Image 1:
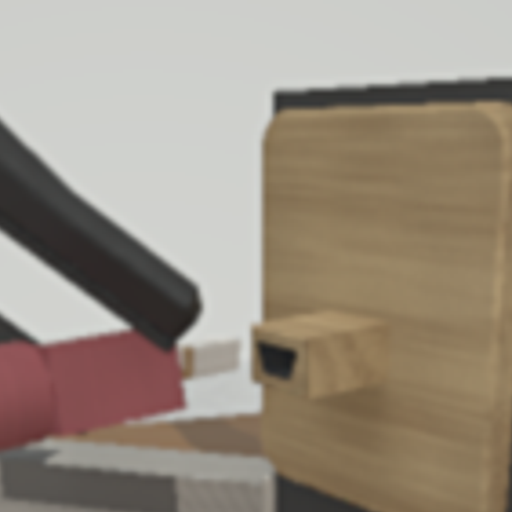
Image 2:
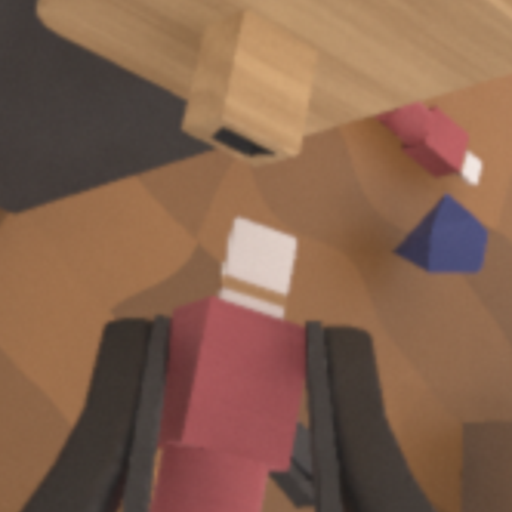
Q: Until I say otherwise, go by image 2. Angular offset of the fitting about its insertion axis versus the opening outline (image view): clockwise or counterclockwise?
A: counterclockwise
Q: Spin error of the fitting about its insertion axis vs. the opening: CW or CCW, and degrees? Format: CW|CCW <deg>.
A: CCW 11
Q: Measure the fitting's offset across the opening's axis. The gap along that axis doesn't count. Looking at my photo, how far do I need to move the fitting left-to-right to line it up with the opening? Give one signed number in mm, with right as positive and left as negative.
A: -4.1 mm
